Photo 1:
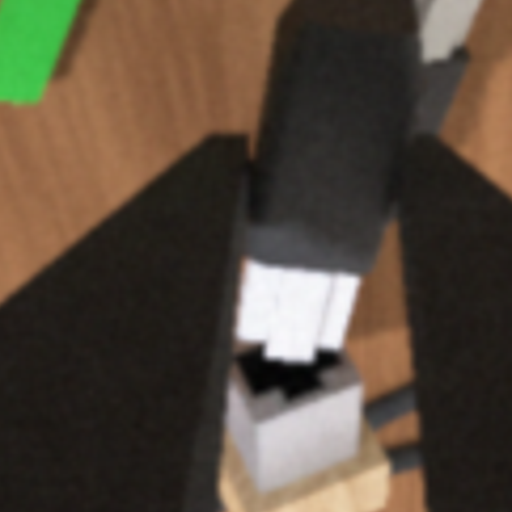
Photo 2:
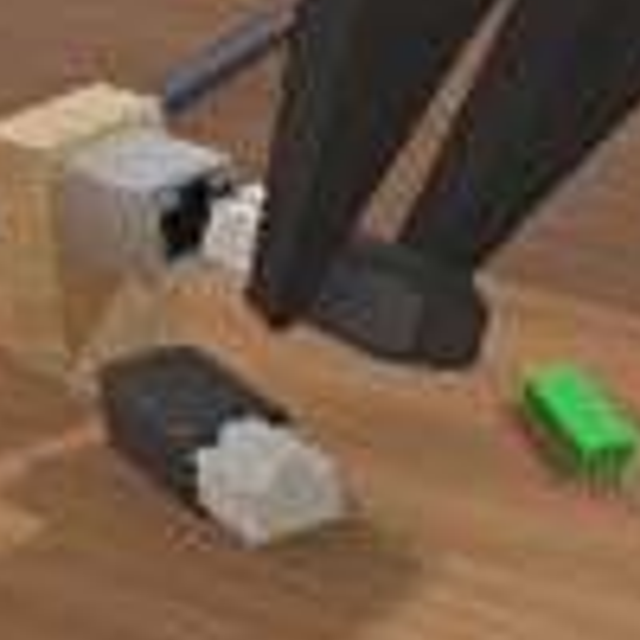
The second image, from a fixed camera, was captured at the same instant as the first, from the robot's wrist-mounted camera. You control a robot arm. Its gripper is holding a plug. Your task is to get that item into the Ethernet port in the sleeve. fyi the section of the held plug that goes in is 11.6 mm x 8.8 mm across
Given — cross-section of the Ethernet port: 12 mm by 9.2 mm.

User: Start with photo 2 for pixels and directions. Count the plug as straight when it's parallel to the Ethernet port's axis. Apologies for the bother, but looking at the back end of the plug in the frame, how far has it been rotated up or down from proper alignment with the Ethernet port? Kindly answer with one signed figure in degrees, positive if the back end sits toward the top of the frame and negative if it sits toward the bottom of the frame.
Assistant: -5.3°
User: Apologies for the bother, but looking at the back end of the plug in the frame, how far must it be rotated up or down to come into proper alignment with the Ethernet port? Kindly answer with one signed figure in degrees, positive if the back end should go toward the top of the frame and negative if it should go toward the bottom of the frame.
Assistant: +5.3°
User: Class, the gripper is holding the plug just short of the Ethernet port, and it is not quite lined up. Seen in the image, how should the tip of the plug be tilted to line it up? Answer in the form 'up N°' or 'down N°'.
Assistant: down 5.3°
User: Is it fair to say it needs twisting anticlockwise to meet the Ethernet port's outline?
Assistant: Yes
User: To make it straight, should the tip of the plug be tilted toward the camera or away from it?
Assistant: The tip should be tilted 8.6° toward the camera.
